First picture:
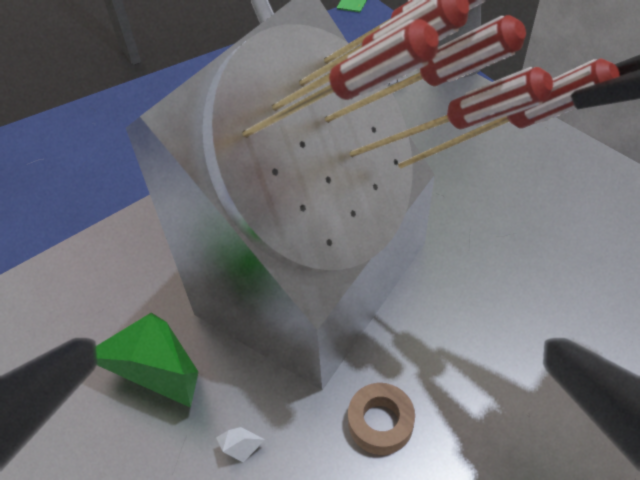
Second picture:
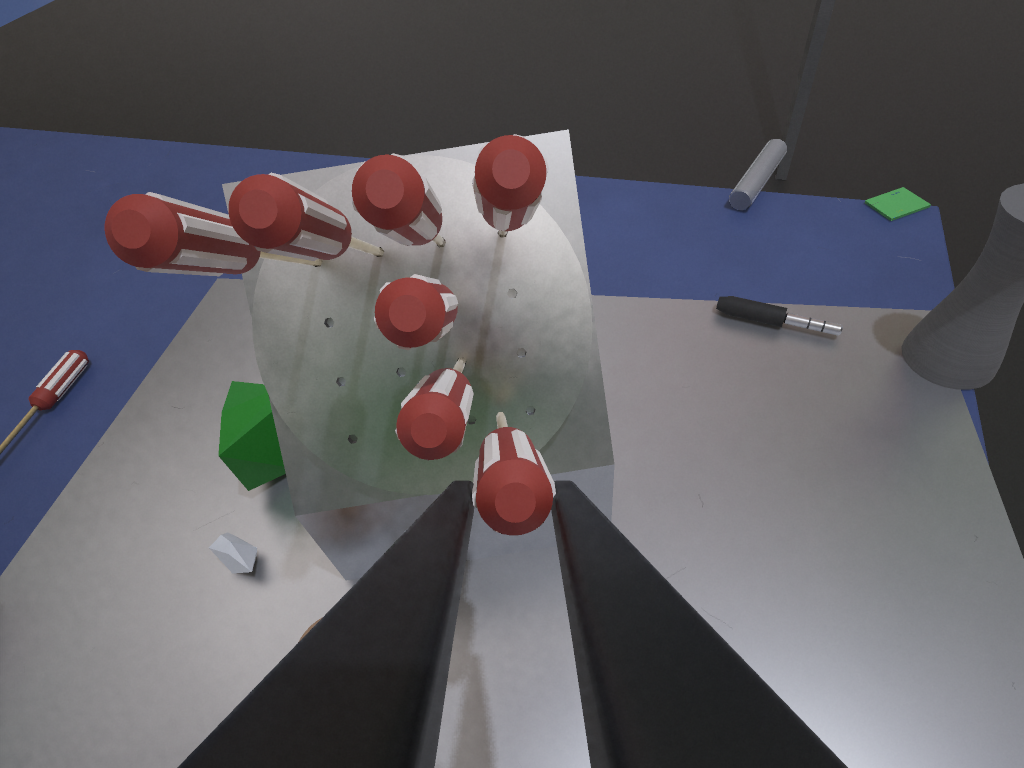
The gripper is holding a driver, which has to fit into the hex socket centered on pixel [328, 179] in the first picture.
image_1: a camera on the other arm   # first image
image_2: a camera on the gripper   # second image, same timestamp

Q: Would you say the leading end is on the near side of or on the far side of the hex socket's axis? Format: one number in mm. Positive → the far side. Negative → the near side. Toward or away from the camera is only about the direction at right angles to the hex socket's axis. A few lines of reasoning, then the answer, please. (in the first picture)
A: Leading end at (399, 165), hex socket at (328, 179)
Gap along the axis ≈ 11.7 mm
Pushed straight in, it lands at (383, 170)
Its miss has a component of 55.3 px to the far side
Scale that way ≈ 1.5 px/mm
Offset = 55.3 / 1.5 = 36.9 mm
Answer: 36.9
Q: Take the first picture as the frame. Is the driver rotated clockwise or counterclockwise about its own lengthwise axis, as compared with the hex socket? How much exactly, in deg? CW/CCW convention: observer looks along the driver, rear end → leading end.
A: Hard to tell from this view: somewhere between 16° clockwise and 12° counterclockwise. A closer look or another angle would help.
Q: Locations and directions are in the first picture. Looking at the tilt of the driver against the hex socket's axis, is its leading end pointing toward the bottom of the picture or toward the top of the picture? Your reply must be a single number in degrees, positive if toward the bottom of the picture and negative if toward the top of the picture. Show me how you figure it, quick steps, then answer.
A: Leading end at (399, 165)
50 mm back along its center line: (479, 131)
If it were straight, that would be at (482, 139)
The difference has a component of 9.4 px toward the top of the picture
At about 2.34 px/mm, that's 9.4 / 2.34 = 4.0 mm
Its rear end leans asin(4.0 / 50) = 5° that way, so its leading end points toward the bottom of the picture
Answer: 5
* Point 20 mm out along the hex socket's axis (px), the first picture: (356, 170)
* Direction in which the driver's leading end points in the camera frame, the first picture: [-0.57, 0.20, 0.80]
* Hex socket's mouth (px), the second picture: (401, 372)
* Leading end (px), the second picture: (500, 416)
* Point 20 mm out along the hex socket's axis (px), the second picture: (391, 380)
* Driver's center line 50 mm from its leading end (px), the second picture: (504, 440)
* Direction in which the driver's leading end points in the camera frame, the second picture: [-0.04, -0.06, 1.00]
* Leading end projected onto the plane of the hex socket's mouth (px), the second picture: (500, 409)
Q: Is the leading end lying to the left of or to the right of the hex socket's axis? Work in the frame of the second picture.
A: Right
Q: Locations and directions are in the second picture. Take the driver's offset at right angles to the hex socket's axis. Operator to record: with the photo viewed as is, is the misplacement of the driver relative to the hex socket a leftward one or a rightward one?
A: Rightward
